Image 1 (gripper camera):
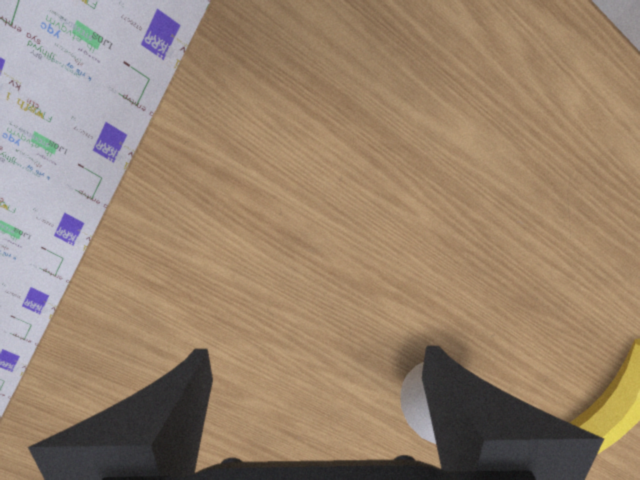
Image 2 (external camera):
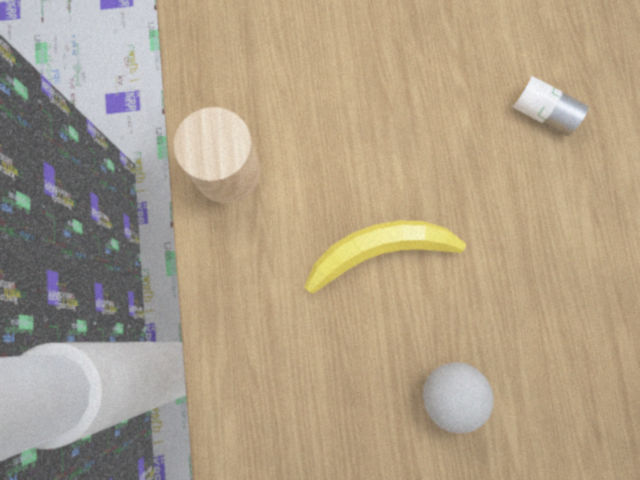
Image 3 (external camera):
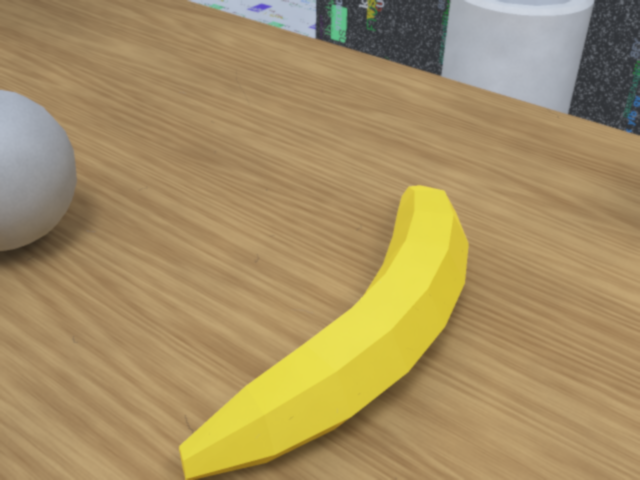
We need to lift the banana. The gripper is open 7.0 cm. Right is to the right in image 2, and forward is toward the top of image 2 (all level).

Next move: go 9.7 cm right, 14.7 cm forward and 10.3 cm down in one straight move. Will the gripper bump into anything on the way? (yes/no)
yes
